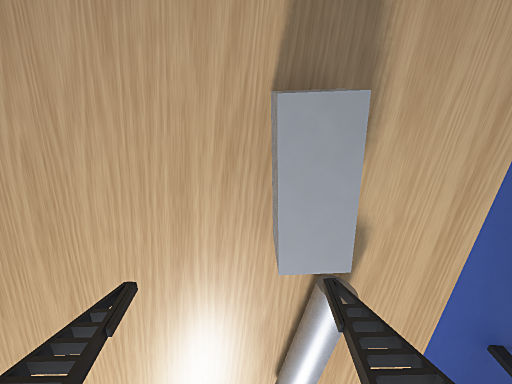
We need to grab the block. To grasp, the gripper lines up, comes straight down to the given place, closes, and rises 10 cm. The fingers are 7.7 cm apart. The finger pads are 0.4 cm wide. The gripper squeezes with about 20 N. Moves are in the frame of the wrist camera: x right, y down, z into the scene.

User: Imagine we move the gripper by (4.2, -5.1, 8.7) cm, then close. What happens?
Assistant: It's held firmly, and lifts cleanly.
